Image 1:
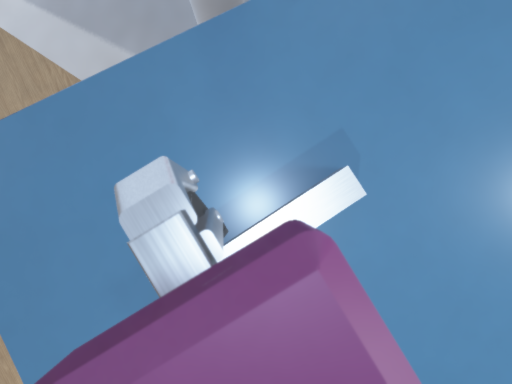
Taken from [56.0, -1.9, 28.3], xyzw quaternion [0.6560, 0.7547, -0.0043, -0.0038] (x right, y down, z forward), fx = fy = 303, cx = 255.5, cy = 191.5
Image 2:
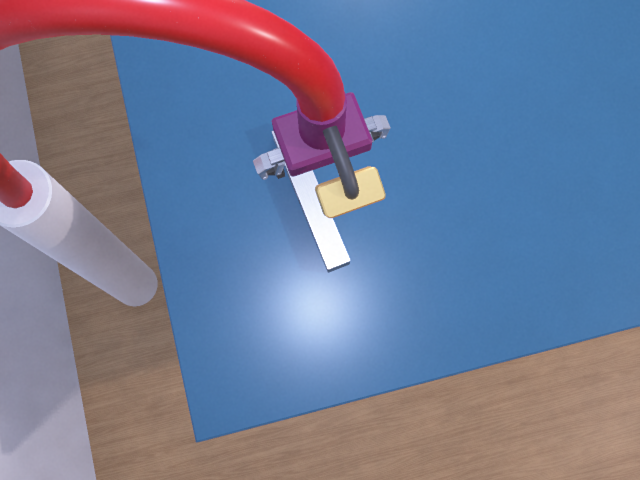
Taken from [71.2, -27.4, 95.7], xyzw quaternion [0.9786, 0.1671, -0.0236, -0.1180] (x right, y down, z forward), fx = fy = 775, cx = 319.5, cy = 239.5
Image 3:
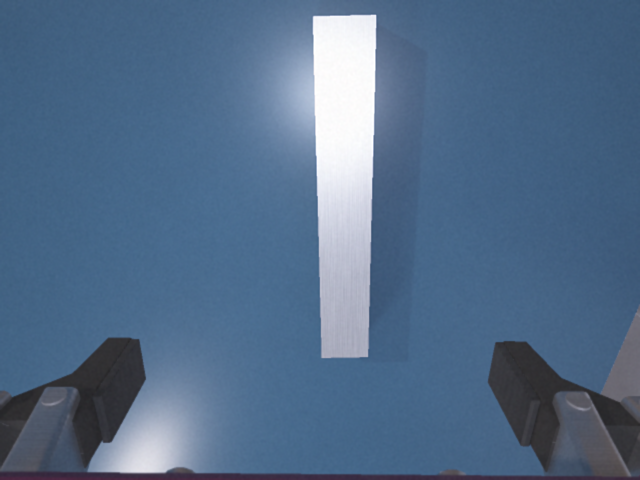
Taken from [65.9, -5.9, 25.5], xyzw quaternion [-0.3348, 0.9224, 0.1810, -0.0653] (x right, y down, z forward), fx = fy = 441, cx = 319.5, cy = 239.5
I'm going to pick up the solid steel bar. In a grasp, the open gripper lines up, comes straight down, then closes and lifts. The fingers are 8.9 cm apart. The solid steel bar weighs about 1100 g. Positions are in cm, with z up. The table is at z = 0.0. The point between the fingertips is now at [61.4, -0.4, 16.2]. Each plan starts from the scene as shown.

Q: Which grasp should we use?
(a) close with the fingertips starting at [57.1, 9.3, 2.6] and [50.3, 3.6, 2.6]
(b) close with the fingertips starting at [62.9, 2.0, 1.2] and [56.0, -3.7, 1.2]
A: (b)
